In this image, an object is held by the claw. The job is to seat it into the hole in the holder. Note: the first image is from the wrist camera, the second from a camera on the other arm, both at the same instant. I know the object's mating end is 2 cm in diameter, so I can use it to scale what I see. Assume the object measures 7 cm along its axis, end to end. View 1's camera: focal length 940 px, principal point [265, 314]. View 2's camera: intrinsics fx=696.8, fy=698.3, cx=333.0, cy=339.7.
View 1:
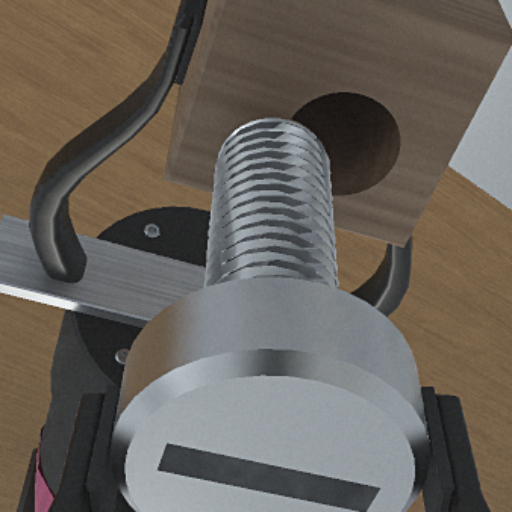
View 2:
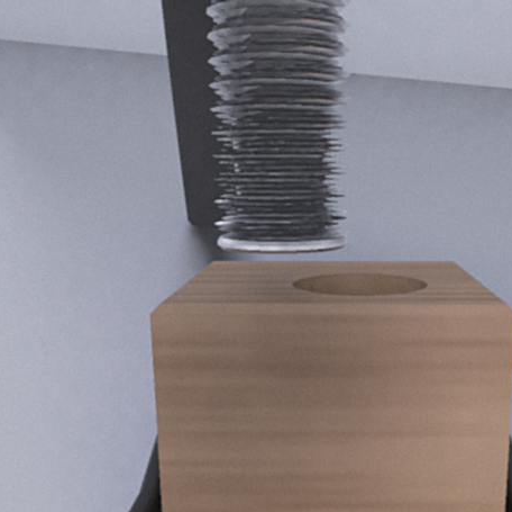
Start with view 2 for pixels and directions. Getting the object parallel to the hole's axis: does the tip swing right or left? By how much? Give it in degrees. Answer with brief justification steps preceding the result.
Tip at [282, 246]
30 mm back along its center line: [279, 29]
If it were straight, that would be at [279, 29]
The difference has a component of 0.0 px left
At about 7.21 px/mm, that's 0.0 / 7.21 = 0.0 mm
Its rear end leans asin(0.0 / 30) = 0° that way
Answer: 0 deg
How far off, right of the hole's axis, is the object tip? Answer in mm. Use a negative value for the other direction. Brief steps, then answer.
Tip at [282, 246], hole at [359, 283]
Gap along the axis ≈ 6.3 mm
Pushed straight in, it lands at [283, 287]
Its miss has a component of 76.0 px left
Scale that way ≈ 6.48 px/mm
Offset = 76.0 / 6.48 = 11.7 mm
Answer: -11.7
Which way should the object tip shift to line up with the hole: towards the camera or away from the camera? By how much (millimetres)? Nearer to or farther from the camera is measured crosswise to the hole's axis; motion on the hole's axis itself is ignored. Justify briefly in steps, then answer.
View 2: tip at [282, 246], hole at [359, 283]
View 1: tip at [272, 164], hole at [341, 146]
Let g be the gap along the axis, d the offset away from view 2's camera, and s the offset to the right in view 2
s ≈ -11.7 mm
In view 2 it looks 5.5 mm out along the axis: 0.99 g + 0.16 d + 0.01 s = 5.5
In view 1 it looks 1.8 mm out along the axis: 0.51 g - 0.78 d + 0.37 s = 1.8
Solving: g = 6.3 mm, d = -3.8 mm
Answer: away, 3.8 mm
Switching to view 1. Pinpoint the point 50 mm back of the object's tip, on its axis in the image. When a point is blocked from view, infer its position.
[270, 360]
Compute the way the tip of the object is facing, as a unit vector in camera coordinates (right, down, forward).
[0.01, -0.65, 0.76]
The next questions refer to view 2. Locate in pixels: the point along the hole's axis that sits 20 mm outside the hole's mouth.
[360, 151]
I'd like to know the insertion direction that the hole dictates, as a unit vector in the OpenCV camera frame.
[0.00, 0.97, 0.24]
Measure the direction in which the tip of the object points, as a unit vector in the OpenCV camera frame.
[0.00, 0.97, 0.24]
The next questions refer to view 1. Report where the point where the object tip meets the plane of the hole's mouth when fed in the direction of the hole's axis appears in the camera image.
[272, 146]
